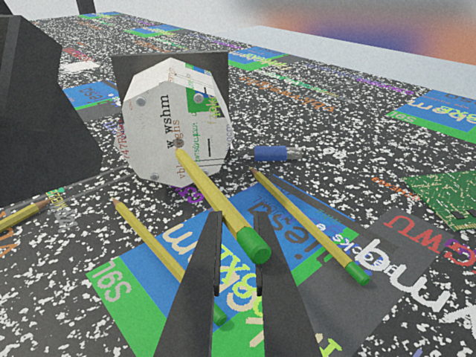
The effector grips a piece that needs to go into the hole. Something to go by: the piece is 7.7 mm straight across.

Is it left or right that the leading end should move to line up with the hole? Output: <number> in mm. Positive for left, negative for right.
-2.0

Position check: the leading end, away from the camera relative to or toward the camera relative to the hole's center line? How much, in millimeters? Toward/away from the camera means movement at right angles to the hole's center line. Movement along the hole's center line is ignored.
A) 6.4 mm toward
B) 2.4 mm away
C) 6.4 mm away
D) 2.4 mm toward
D

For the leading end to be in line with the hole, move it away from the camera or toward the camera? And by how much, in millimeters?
away, 2.4 mm

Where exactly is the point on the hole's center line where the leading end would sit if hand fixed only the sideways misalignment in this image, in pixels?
(178, 151)

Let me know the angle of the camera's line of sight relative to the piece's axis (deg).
17°

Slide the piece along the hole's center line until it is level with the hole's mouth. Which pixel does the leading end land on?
(176, 140)

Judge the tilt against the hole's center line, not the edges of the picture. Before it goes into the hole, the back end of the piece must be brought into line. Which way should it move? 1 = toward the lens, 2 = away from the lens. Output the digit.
2

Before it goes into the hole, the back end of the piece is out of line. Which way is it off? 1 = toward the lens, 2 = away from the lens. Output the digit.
1

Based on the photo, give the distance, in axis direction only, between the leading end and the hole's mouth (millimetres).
11.6 mm

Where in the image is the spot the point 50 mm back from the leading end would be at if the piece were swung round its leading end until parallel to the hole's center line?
(173, 188)

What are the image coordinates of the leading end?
(175, 148)

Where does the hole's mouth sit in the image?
(178, 143)

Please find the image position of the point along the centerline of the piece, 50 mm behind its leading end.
(191, 168)

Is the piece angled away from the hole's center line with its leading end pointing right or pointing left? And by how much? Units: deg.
left, 12°
